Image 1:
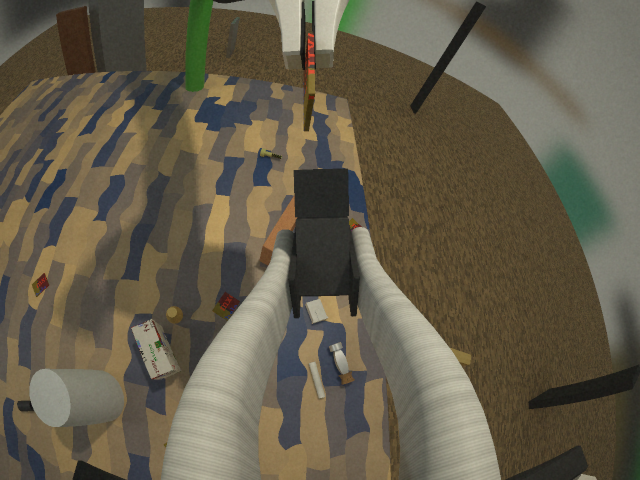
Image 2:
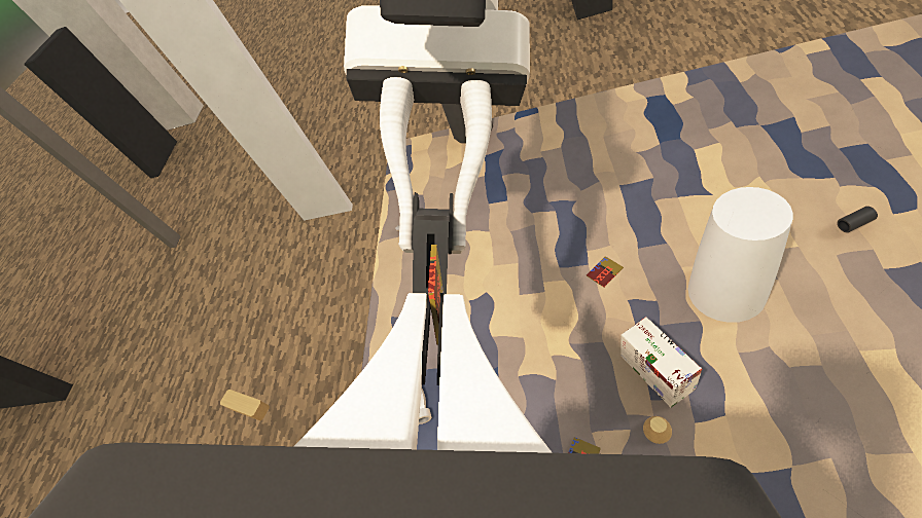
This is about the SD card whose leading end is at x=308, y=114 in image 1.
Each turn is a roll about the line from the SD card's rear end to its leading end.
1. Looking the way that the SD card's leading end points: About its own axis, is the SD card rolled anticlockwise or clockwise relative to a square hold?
anticlockwise
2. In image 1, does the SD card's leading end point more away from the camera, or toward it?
toward
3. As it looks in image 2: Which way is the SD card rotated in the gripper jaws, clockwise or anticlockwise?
anticlockwise
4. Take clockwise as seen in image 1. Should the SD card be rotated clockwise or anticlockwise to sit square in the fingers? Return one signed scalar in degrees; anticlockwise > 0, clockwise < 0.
8
